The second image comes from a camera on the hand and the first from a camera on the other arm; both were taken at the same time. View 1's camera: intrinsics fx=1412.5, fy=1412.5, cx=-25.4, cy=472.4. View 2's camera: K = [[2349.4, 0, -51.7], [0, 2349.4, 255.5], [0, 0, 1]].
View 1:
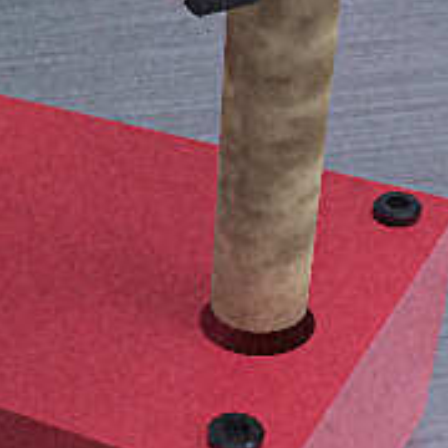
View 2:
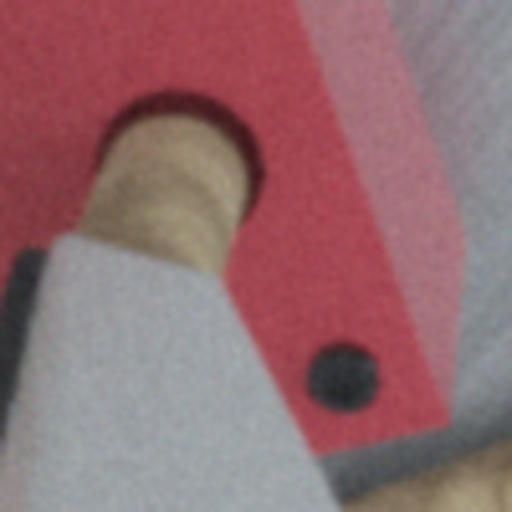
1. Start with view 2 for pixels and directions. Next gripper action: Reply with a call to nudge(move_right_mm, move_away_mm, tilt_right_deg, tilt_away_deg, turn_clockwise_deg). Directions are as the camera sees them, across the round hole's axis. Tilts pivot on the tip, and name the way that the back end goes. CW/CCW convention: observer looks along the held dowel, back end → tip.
nudge(0.0, 0.0, 0, 0, 0)
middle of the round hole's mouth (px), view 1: [256, 321]
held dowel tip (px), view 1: [258, 303]
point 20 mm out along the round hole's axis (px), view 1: [272, 136]
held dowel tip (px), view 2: [174, 182]
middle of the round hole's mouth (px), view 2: [179, 169]
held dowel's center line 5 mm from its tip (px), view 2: [163, 215]
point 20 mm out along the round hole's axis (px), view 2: [129, 309]
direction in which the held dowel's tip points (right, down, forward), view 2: [0.23, -0.44, 0.87]
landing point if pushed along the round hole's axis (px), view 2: [179, 169]
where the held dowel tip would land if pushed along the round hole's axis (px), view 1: [257, 321]

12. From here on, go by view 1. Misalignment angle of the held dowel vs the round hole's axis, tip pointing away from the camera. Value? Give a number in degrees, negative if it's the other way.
0

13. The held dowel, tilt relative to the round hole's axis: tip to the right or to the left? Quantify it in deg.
0 degrees
